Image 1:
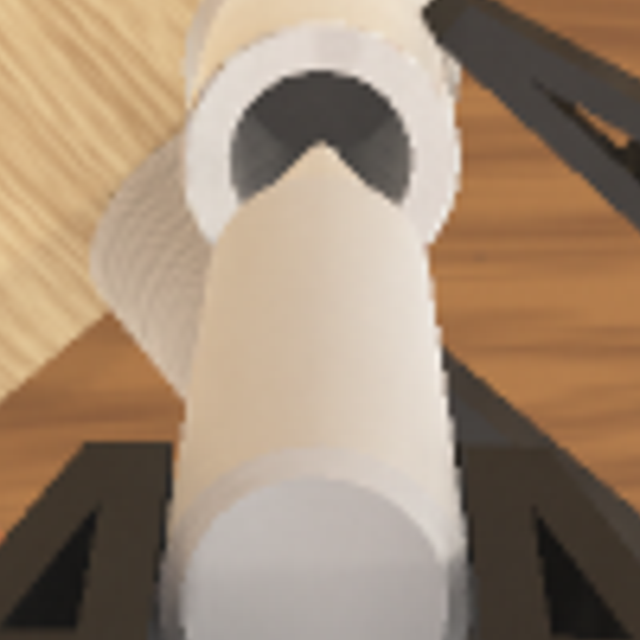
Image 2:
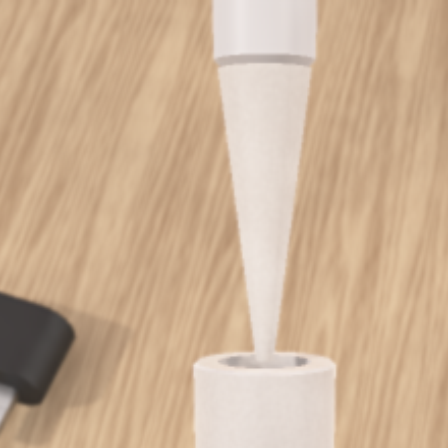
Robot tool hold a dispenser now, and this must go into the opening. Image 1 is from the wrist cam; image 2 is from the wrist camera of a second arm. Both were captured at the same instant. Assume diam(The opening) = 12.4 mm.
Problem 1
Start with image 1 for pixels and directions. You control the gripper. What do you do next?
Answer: It's lined up and straight, so slide it straight in.
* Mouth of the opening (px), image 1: (320,161)
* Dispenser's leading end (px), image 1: (320,161)
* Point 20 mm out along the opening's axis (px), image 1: (319,221)
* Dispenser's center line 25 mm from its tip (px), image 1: (319,239)
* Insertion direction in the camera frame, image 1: [0.00, -0.25, 0.97]
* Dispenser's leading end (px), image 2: (264,360)
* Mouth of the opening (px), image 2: (264,361)
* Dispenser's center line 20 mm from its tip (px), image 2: (264,204)
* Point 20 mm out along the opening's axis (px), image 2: (264,205)
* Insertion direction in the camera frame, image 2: [0.00, 0.96, 0.27]
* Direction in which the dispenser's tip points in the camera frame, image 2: [0.00, 0.96, 0.27]
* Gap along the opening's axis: 0.2 mm
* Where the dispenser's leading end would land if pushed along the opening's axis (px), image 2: (264,361)
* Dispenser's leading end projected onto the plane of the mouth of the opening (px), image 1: (320,161)
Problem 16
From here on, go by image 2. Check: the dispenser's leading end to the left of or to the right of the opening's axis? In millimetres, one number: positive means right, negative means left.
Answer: 0.0
